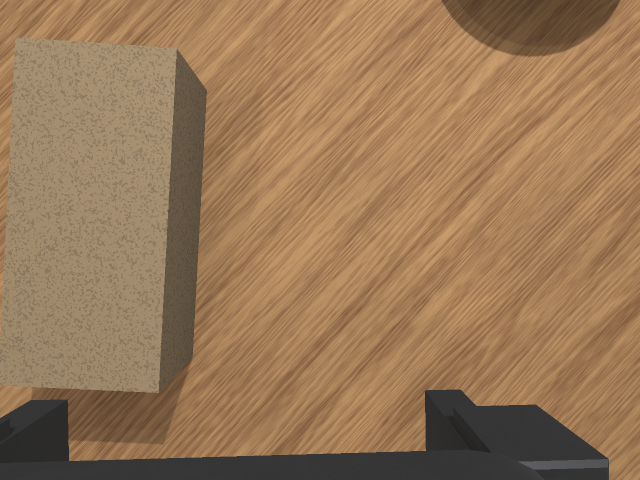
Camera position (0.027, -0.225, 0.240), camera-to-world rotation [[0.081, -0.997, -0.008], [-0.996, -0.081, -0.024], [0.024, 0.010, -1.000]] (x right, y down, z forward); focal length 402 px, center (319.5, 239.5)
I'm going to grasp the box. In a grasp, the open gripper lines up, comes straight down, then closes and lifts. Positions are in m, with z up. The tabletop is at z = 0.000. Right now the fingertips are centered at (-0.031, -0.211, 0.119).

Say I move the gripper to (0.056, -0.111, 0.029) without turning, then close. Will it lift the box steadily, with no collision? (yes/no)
yes
